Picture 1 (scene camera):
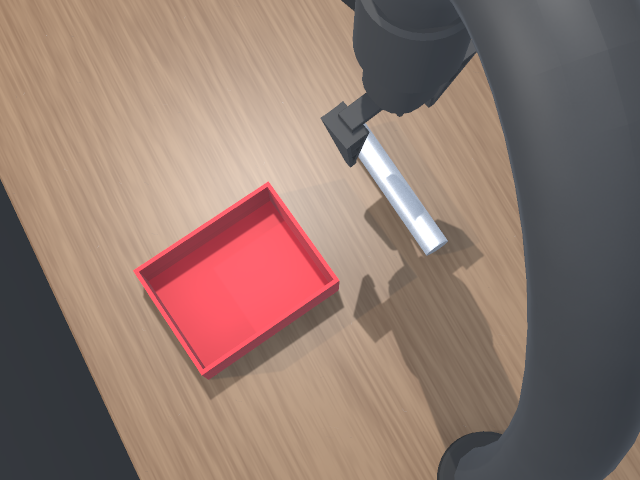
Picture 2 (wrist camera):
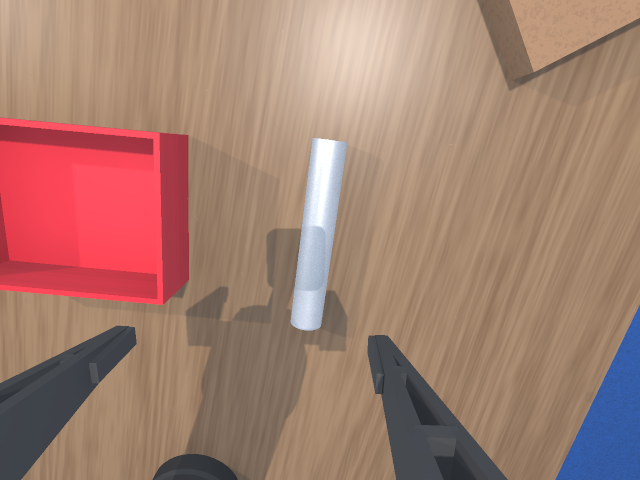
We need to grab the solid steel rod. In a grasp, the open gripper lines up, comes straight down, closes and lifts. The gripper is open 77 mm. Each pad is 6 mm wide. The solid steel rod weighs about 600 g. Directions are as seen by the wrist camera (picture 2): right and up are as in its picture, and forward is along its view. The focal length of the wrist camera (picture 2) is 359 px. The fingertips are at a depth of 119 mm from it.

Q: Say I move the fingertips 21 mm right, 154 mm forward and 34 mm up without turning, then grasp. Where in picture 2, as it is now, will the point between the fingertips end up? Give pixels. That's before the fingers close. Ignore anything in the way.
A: (318, 238)

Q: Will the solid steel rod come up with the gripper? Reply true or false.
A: false
